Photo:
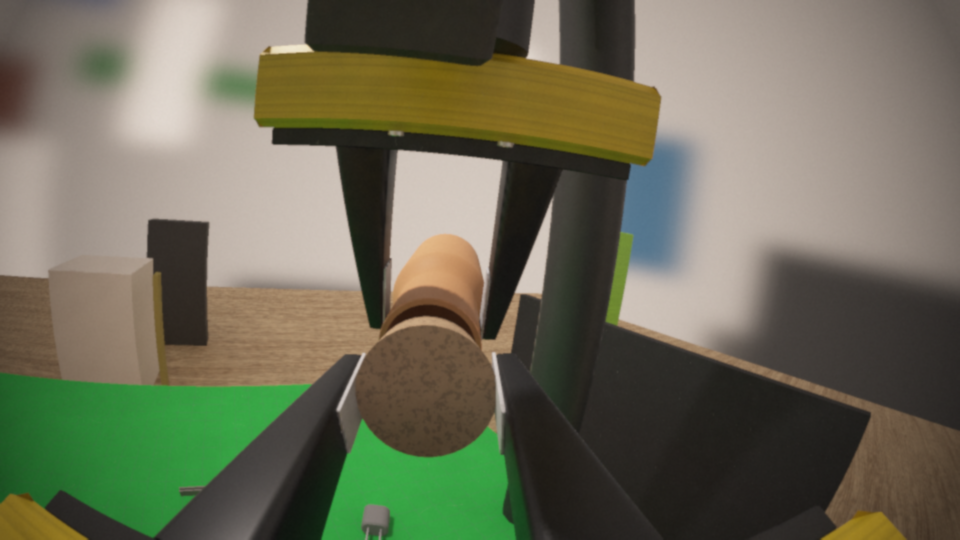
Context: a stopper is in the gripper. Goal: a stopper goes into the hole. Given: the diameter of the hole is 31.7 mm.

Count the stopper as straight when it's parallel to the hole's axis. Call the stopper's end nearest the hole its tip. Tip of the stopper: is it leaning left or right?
Left.
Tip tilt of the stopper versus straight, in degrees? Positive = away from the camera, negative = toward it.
+11.5°
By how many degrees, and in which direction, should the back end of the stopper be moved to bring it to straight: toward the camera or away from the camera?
11.5°, away from the camera
